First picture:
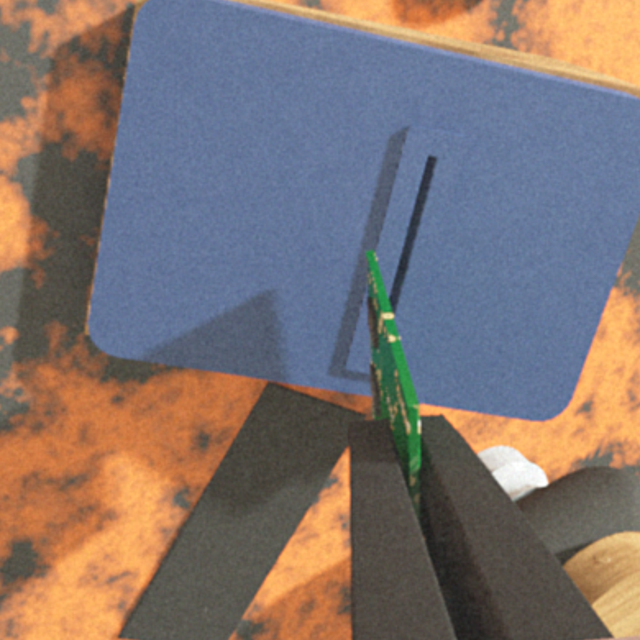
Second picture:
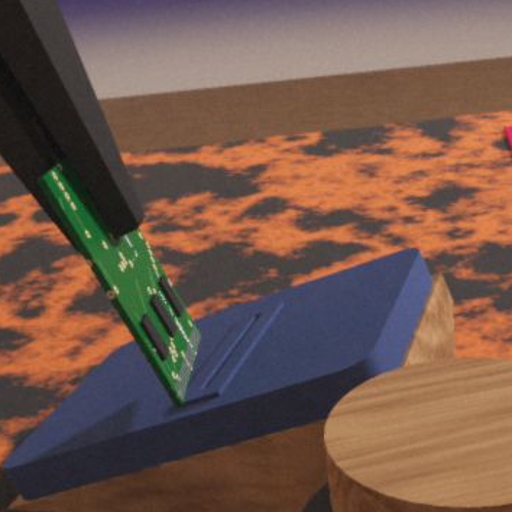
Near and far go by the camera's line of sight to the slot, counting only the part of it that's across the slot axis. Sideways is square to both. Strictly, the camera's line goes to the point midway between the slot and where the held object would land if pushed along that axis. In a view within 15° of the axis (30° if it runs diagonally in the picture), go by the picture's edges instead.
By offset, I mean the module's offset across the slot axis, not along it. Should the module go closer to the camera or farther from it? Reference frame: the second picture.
Farther
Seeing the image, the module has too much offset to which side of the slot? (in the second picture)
The left
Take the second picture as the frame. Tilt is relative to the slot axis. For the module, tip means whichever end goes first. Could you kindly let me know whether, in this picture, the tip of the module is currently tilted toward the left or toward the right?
The tip is tilted toward the right.
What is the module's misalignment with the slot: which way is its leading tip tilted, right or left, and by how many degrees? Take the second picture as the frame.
Right, 3 degrees
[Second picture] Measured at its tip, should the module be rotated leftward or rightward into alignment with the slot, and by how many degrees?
Leftward, 3°
